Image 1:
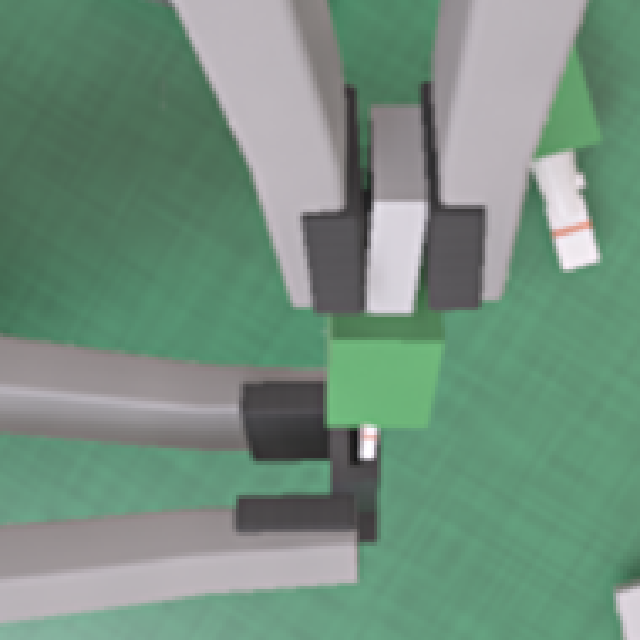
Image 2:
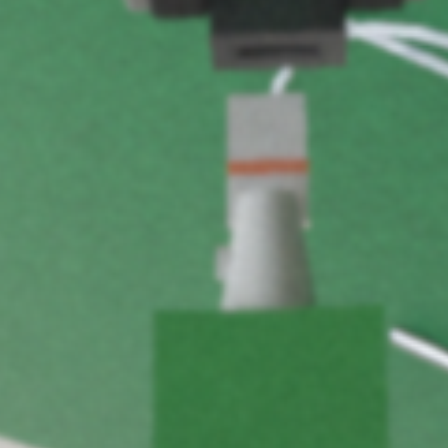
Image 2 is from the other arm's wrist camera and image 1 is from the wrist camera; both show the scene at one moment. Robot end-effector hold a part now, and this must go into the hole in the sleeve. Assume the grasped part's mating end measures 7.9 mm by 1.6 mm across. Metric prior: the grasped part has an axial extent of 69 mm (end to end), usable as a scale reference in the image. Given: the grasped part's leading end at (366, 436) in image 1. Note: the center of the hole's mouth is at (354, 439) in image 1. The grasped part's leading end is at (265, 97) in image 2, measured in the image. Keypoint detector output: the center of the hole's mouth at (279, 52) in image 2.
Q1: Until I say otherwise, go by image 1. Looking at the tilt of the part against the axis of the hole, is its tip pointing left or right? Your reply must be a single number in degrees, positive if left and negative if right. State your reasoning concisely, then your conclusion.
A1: Tip at (366, 436)
50 mm back along its center line: (388, 249)
If it were straight, that would be at (368, 249)
The difference has a component of 20.1 px right
At about 8.38 px/mm, that's 20.1 / 8.38 = 2.4 mm
Its rear end leans asin(2.4 / 50) = 3° that way, so its tip points left
=> 3
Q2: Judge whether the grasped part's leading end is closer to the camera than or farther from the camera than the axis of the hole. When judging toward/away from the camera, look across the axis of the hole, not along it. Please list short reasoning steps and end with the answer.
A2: Image 1: tip at (366, 436), hole at (354, 439)
Image 2: tip at (265, 97), hole at (279, 52)
Let g be the gap along the axis, d the offset away from image 1's camera, and s the offset to the right in image 1
s ≈ 1.9 mm
In image 1 it looks 0.5 mm out along the axis: 0.44 g + 0.9 d - 0.01 s = 0.5
In image 2 it looks 4.6 mm out along the axis: 0.88 g + 0.47 s = 4.6
Solving: g = 4.2 mm, d = -1.5 mm
=> Closer
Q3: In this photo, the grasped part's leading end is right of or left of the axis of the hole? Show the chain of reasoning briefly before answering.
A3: Tip at (366, 436), hole at (354, 439)
Gap along the axis ≈ 4.2 mm
Pushed straight in, it lands at (366, 448)
Its miss has a component of 12.0 px right
Scale that way ≈ 6.46 px/mm
Offset = 12.0 / 6.46 = 1.9 mm
=> Right
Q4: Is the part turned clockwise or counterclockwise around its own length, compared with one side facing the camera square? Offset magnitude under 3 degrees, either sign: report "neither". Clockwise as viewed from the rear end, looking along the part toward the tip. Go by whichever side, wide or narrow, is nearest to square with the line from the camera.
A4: Counterclockwise
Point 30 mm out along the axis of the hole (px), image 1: (353, 341)
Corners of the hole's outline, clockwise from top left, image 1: (348, 416), (361, 416), (361, 463), (348, 464)
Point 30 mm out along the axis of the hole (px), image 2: (286, 334)
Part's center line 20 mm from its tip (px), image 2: (269, 285)
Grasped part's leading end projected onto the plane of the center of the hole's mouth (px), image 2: (264, 61)
